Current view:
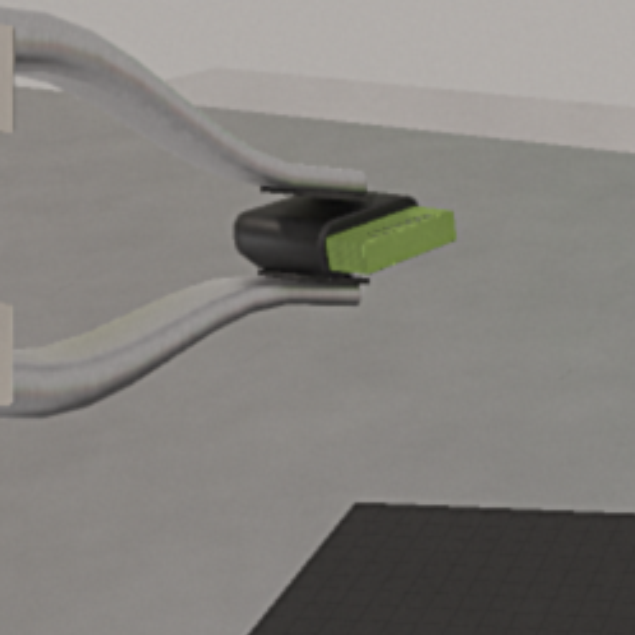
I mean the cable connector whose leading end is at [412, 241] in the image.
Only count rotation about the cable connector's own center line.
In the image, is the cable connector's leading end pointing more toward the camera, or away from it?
toward

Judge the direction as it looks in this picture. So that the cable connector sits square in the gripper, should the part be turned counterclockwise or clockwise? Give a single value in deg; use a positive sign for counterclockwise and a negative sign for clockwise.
-16.6

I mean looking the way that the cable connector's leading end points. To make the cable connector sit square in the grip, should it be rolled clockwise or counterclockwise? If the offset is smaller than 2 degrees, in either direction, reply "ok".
counterclockwise

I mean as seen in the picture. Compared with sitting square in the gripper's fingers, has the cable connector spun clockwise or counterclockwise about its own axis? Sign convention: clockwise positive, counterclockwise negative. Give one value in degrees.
-16.6
